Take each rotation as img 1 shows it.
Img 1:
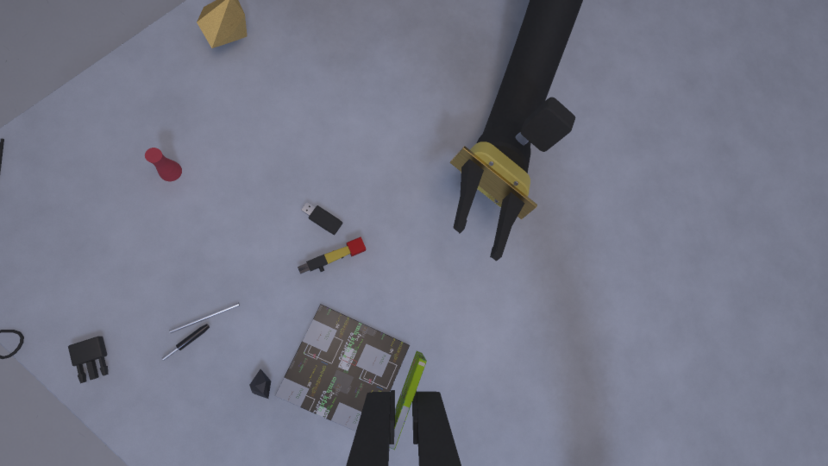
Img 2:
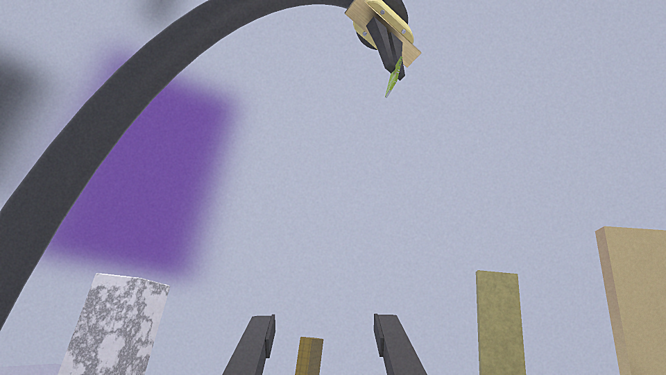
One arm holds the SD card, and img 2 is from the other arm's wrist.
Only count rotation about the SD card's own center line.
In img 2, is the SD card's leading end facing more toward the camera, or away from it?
toward
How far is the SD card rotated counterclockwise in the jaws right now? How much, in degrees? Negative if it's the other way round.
-21.1
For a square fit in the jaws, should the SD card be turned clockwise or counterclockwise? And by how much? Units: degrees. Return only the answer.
counterclockwise, 21.1°
